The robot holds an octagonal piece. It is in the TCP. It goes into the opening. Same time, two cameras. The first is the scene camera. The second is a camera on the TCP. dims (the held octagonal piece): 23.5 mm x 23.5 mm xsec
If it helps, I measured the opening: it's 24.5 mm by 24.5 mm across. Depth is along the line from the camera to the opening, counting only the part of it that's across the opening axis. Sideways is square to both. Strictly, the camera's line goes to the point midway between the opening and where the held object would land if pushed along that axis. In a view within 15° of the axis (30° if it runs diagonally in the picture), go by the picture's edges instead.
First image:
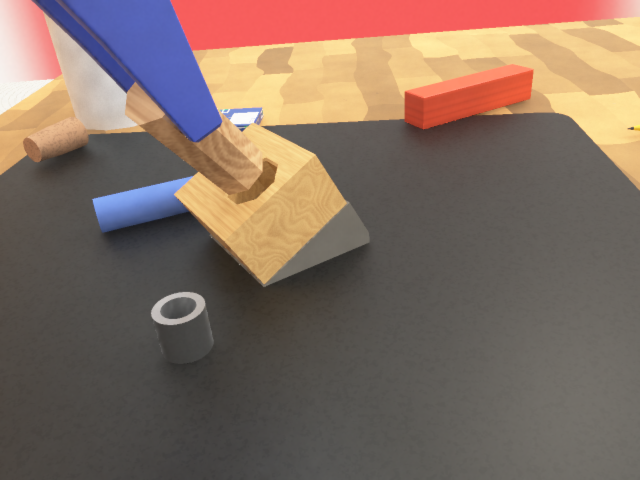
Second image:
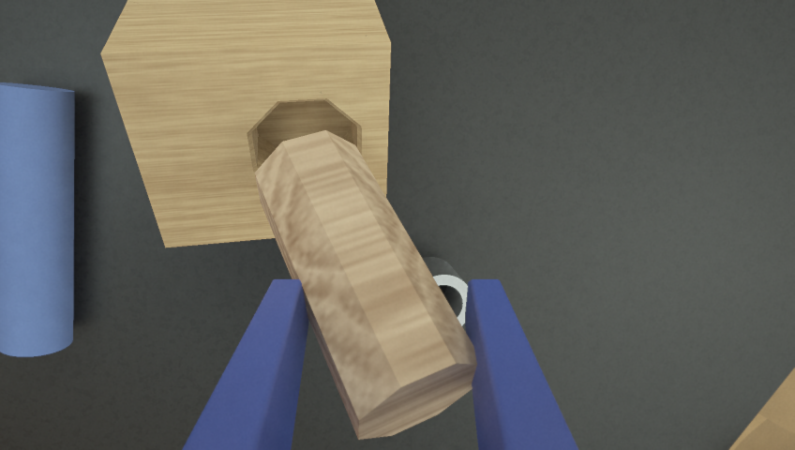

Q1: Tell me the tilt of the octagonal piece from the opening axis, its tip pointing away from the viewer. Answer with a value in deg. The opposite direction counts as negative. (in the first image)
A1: +18
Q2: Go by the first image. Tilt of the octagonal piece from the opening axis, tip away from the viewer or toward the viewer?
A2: Away
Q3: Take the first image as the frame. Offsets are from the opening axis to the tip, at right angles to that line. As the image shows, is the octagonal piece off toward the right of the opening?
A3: No
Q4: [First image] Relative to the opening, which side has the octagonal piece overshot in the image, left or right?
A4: Left
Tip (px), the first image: (238, 168)
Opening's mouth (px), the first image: (250, 180)
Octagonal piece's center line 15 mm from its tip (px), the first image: (219, 152)
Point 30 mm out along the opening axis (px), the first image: (212, 131)
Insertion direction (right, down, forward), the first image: [0.45, 0.61, 0.65]
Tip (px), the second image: (307, 173)
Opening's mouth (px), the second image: (306, 149)
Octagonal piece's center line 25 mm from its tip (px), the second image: (349, 256)
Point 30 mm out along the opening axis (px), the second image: (314, 233)
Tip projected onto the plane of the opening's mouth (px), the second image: (305, 152)
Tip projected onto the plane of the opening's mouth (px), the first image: (249, 182)
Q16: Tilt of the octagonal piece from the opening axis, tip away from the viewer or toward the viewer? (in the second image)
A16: Toward
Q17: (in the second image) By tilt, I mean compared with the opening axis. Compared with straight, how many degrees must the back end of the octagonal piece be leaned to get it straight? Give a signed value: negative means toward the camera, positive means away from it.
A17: -10°
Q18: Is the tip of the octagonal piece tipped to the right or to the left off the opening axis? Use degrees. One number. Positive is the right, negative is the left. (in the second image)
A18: -16
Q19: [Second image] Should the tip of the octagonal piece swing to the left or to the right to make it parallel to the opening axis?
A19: Right
